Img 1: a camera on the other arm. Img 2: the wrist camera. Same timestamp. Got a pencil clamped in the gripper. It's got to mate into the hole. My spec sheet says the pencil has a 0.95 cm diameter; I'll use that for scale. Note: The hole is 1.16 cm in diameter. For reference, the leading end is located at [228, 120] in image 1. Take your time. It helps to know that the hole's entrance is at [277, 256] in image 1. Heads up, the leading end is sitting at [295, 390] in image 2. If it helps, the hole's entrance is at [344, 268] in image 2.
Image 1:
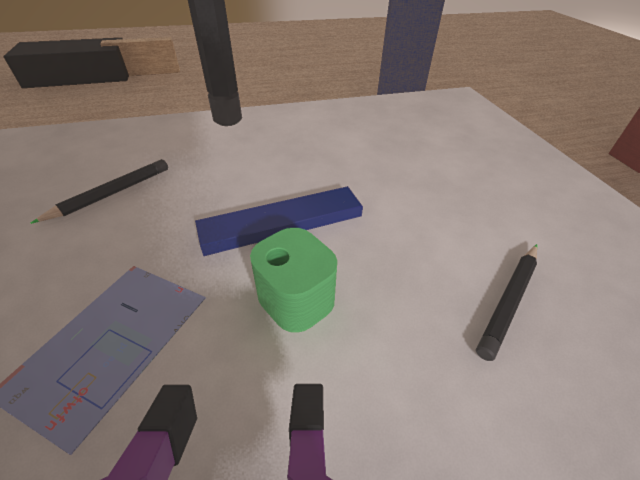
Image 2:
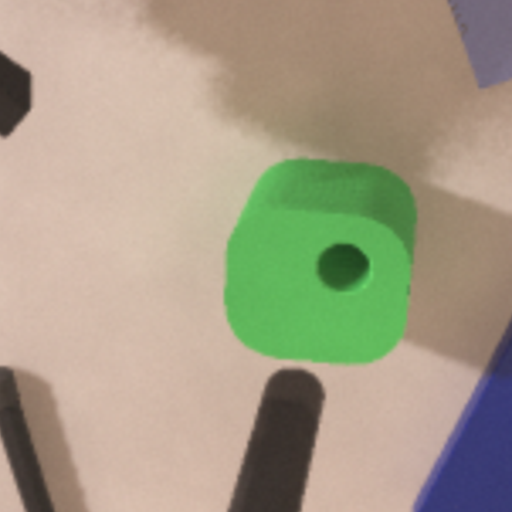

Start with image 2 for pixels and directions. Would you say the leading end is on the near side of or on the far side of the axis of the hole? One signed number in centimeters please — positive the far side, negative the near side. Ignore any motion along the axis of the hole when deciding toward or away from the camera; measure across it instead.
-1.34
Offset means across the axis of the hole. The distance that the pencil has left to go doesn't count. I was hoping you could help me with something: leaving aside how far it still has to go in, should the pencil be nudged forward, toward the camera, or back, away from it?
back
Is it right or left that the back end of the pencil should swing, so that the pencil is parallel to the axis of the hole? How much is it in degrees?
0°
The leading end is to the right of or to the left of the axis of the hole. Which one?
left
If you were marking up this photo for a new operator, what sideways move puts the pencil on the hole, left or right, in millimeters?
Right, 3.2 mm
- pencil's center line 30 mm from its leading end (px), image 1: [209, 15]
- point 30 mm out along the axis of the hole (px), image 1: [272, 211]
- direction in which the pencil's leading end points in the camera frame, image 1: [-0.02, 0.71, 0.70]
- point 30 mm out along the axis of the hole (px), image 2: [329, 331]
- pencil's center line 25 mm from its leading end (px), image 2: [271, 481]
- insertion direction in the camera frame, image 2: [0.00, -0.36, 0.93]
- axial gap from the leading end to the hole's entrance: 7.69 cm
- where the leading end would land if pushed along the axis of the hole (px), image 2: [343, 210]
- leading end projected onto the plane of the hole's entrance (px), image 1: [255, 270]
